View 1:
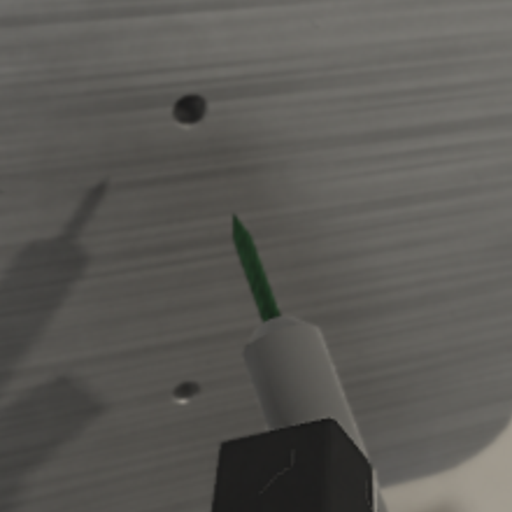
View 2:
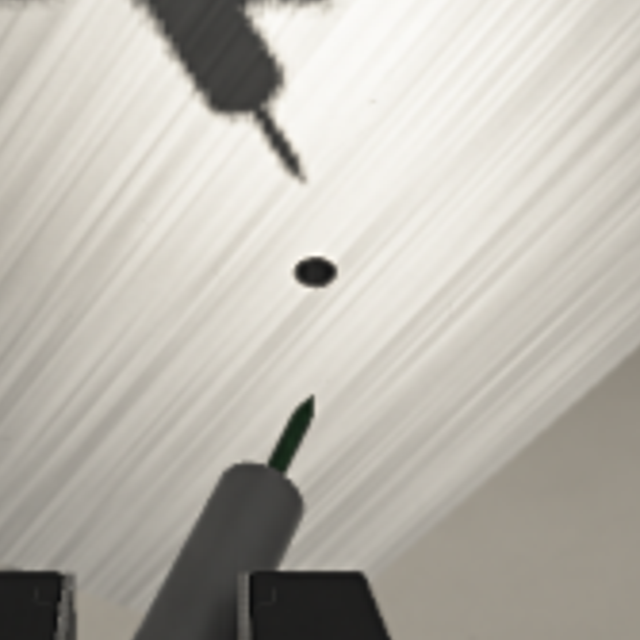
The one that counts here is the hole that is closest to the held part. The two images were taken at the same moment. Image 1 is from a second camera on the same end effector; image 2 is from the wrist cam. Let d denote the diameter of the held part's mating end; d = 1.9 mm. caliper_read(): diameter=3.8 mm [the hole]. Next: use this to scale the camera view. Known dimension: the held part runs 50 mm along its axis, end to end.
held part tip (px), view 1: (233, 214)
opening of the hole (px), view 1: (190, 111)
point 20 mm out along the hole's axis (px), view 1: (247, 225)
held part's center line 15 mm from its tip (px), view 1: (282, 347)
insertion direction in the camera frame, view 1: [-0.38, -0.70, 0.61]
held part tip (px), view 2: (313, 395)
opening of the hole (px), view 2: (315, 272)
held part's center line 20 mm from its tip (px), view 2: (239, 541)
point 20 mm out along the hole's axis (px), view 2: (319, 426)
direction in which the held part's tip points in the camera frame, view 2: [0.35, -0.52, 0.78]
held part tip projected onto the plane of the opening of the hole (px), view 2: (309, 266)
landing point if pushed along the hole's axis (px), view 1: (186, 119)

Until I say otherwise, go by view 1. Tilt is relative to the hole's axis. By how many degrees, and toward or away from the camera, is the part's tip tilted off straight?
20.2 degrees, toward the camera.

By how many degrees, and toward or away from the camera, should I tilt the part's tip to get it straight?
20.2 degrees, away from the camera.

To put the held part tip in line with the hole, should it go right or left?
right
